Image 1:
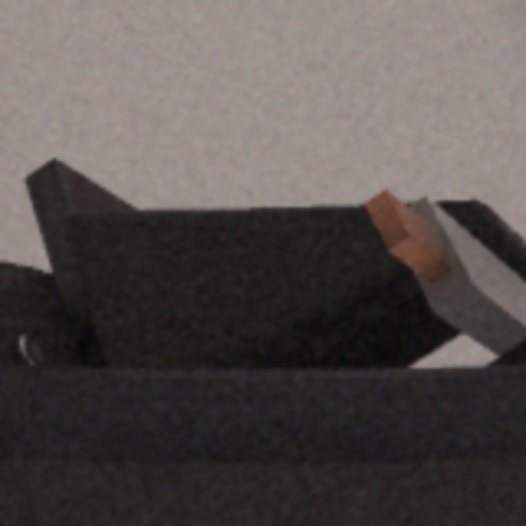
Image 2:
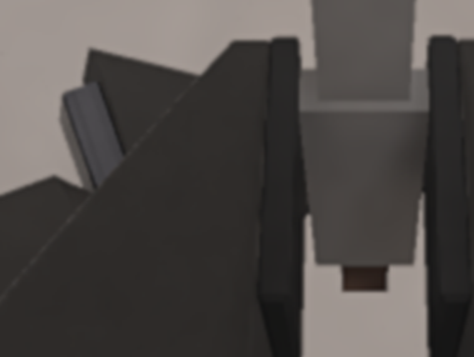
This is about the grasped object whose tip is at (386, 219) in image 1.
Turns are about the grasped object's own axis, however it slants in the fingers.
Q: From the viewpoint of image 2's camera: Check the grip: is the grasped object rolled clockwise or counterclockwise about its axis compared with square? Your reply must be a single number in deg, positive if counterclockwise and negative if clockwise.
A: 0

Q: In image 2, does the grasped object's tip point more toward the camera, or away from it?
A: away
